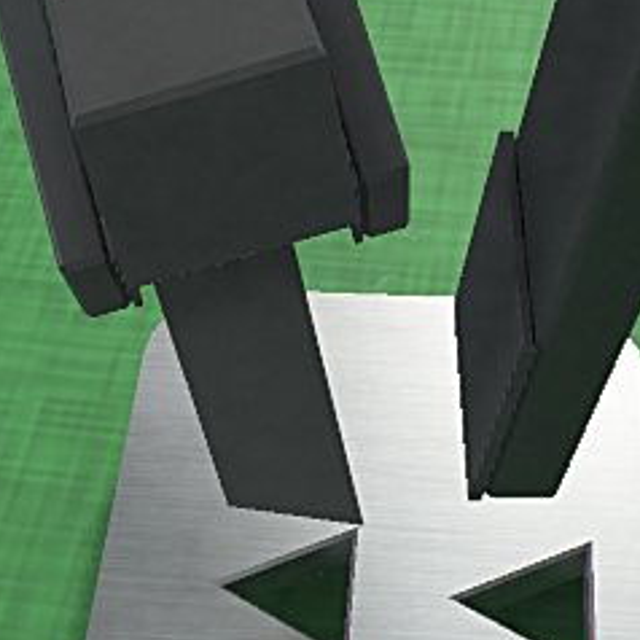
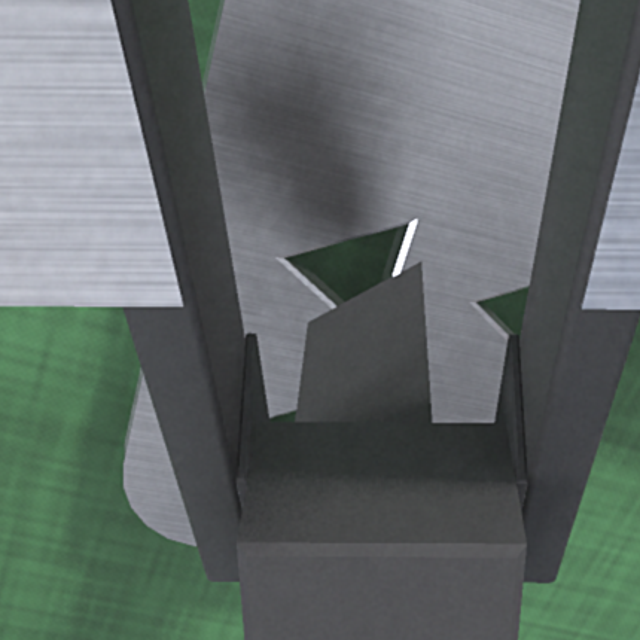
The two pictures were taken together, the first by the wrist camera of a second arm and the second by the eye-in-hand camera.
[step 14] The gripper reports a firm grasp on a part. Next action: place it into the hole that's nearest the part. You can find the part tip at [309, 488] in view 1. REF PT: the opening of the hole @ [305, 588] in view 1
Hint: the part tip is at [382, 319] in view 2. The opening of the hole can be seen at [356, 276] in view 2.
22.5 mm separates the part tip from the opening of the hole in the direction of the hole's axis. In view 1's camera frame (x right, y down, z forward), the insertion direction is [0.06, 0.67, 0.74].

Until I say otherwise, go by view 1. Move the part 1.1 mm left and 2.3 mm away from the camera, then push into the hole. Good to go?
Not yet. That move goes the wrong way. Tilt the part's rear end 9° right, pivoting on its tip. Twist it 17° clockwise, as seen from its rear end. Shift the part 1.1 mm left and 2.3 mm towards the camera. Then guide it straight in.
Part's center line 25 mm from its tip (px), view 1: [278, 378]
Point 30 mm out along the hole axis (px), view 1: [301, 468]
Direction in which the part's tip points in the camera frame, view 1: [0.22, 0.66, 0.72]
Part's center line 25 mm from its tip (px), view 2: [382, 388]
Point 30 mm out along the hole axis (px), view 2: [380, 351]
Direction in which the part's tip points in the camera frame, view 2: [0.00, -0.56, 0.83]
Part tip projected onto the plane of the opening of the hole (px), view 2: [364, 265]
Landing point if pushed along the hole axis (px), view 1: [311, 576]
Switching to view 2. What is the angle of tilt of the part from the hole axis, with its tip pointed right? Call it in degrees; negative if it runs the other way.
+8
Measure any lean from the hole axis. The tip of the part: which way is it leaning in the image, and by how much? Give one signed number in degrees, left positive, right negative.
-8°
